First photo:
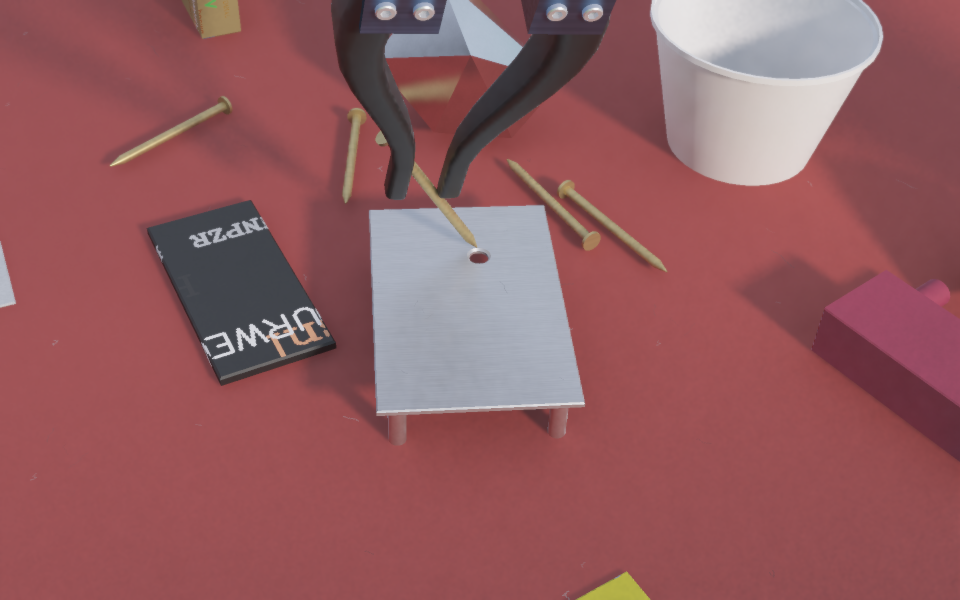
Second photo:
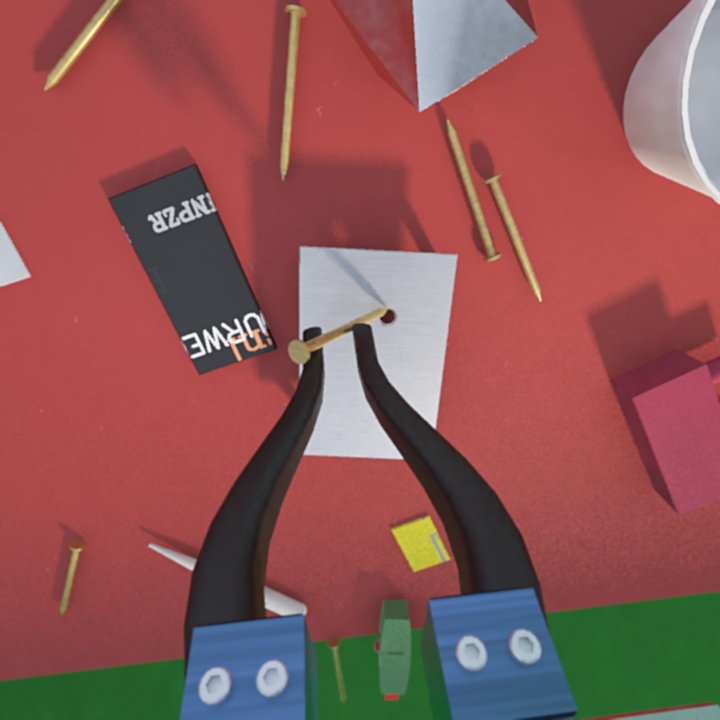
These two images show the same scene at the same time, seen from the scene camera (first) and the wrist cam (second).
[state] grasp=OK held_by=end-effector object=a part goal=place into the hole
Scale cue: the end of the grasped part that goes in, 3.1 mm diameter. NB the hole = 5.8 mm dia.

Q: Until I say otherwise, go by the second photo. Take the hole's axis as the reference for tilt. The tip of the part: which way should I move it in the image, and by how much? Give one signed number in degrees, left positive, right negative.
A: 30.9°
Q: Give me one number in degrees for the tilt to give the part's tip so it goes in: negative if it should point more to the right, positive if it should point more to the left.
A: +30.9°
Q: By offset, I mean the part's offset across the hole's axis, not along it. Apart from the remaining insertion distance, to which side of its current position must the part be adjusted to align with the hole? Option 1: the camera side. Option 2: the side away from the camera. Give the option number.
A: 2
